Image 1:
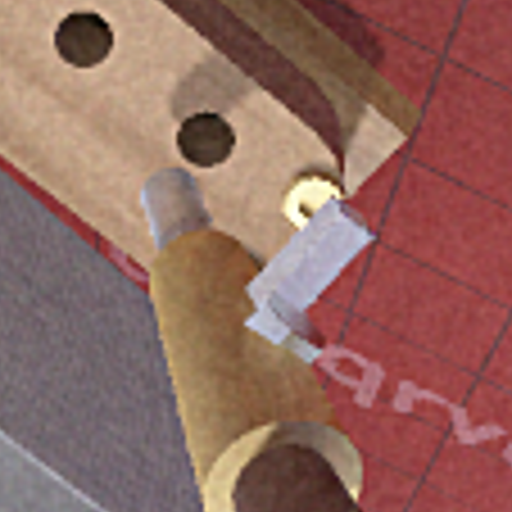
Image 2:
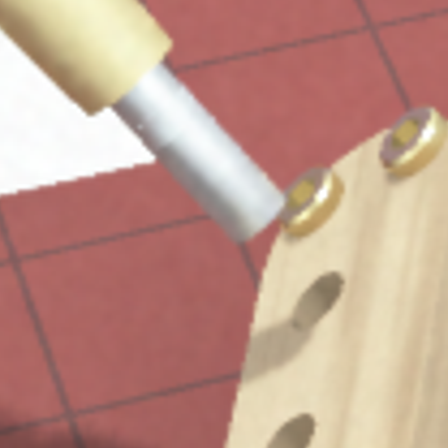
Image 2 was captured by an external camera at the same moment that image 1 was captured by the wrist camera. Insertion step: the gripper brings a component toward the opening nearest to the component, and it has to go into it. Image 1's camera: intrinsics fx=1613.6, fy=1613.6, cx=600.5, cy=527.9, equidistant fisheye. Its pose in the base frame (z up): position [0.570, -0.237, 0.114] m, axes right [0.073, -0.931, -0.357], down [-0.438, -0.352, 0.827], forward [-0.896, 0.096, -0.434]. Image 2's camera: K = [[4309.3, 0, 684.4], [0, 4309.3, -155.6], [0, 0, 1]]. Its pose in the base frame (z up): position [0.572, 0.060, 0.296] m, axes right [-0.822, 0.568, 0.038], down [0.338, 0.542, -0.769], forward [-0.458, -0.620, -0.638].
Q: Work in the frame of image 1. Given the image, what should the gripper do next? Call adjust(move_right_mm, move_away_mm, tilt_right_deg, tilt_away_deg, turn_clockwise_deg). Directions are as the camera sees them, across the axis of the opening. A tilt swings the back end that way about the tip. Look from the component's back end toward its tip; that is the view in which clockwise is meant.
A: adjust(2.7, -2.5, -15, -4, 0)
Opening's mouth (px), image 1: [205, 139]
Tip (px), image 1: [169, 192]
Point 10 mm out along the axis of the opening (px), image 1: [200, 172]
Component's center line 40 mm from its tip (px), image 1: [256, 420]
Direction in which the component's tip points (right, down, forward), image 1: [-0.38, -0.62, 0.69]
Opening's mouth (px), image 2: [317, 300]
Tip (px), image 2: [261, 221]
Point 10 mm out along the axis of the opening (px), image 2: [238, 233]
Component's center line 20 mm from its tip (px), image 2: [103, 50]
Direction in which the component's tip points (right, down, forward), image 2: [0.64, 0.74, 0.20]
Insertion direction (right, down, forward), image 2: [0.64, 0.62, 0.45]
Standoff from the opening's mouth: 10.6 mm
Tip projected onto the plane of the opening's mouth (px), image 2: [344, 292]
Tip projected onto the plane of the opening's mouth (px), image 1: [176, 157]
